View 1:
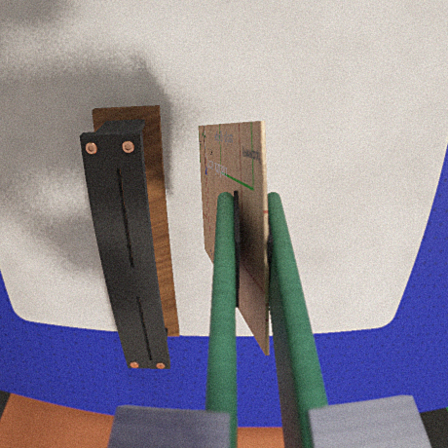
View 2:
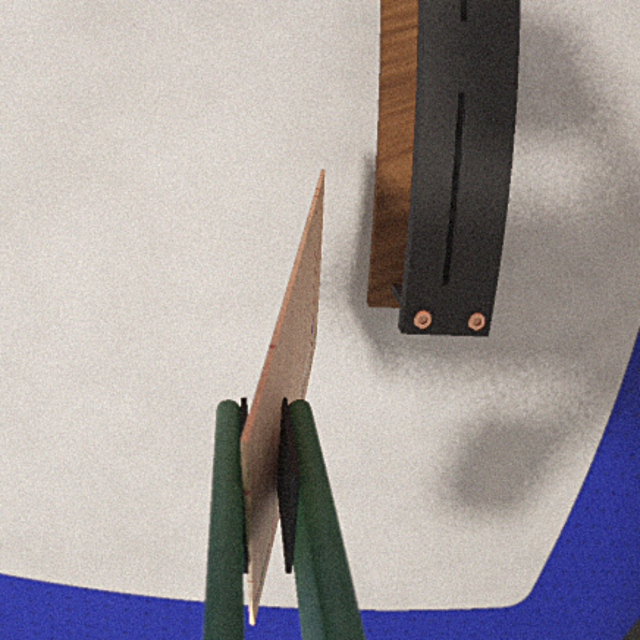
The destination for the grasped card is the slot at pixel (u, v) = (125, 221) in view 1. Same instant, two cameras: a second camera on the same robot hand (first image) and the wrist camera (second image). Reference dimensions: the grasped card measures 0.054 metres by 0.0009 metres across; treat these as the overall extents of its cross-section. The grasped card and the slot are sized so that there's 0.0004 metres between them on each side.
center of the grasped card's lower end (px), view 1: (202, 188)
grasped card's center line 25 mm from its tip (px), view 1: (212, 199)
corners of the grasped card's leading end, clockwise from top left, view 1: (198, 128), (200, 128), (206, 245), (204, 245)
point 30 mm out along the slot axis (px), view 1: (111, 257)
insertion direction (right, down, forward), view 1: [-0.05, -0.37, 0.93]
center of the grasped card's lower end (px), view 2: (319, 264)
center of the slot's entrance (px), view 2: (455, 190)
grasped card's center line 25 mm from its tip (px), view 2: (306, 320)
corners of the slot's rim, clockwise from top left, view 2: (458, 94), (464, 95), (448, 283), (442, 282)
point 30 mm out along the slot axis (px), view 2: (495, 211)
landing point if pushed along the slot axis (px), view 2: (316, 256)
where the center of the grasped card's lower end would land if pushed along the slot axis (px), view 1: (202, 180)
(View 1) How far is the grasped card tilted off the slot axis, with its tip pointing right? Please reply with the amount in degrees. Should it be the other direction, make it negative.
-5.5
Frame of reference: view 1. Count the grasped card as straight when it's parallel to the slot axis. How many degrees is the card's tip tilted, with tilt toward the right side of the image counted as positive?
-5.5°
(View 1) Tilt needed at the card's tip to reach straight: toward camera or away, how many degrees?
Toward, 17.8°
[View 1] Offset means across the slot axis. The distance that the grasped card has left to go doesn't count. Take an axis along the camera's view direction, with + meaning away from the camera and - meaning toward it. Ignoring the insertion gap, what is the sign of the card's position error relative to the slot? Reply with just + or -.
-
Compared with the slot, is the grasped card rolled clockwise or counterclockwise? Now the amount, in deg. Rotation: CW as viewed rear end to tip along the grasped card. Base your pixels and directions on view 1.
0.1° clockwise
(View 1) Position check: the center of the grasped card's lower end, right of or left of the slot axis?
right
